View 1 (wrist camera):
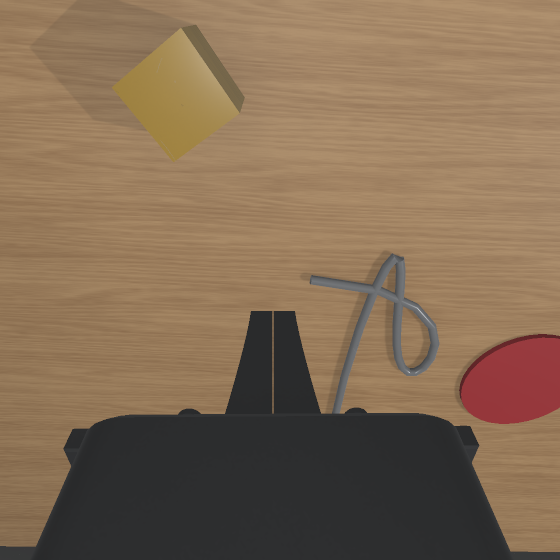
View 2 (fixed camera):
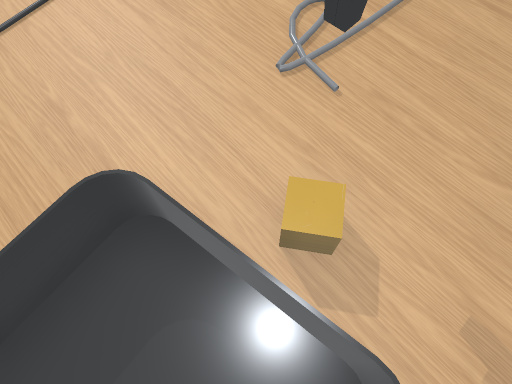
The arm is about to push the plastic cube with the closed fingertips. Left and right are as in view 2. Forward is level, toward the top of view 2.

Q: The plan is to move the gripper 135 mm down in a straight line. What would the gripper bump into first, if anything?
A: The table
